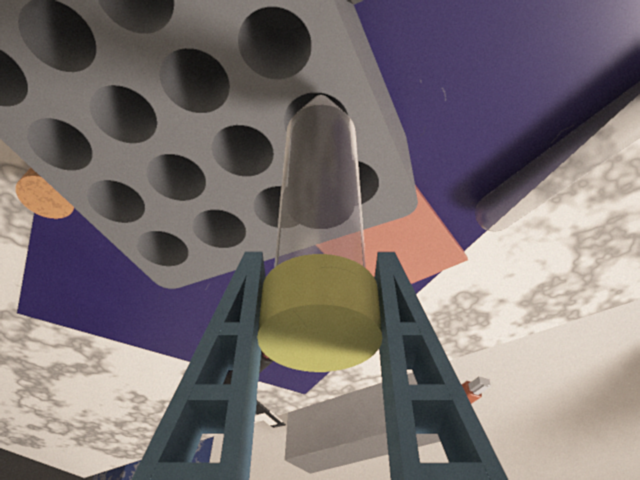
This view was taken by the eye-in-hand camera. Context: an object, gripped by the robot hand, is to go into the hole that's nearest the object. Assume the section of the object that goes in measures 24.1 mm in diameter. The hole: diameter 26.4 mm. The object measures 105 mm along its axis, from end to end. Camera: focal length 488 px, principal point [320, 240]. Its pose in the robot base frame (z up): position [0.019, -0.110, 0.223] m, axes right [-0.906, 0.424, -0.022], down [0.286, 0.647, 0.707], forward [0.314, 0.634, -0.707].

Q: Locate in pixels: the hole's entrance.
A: [316, 122]
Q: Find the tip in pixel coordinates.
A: [321, 102]
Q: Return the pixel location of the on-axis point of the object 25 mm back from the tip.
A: [320, 140]
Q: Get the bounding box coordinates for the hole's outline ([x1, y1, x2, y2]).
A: [283, 92, 349, 149]
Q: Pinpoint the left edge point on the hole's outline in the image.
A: [283, 120]
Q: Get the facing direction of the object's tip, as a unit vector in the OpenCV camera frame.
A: [0.00, -0.73, 0.69]
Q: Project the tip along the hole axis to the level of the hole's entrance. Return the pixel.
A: [321, 96]
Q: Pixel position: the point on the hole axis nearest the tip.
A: [316, 128]
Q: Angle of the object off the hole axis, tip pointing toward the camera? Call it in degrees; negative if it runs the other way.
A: 1
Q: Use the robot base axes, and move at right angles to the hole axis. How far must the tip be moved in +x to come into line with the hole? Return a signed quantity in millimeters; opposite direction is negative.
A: 7
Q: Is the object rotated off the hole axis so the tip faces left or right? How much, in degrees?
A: 1° left
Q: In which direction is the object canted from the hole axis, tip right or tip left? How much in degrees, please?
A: 1° left
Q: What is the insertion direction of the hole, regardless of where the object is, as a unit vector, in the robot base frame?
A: [0.00, 0.00, -1.00]
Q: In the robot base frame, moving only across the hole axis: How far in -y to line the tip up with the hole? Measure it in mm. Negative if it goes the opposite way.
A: -9
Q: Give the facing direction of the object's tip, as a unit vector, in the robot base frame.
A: [0.00, -0.03, -1.00]
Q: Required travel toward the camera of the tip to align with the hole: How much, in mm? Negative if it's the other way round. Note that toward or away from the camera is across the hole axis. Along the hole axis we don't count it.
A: -11
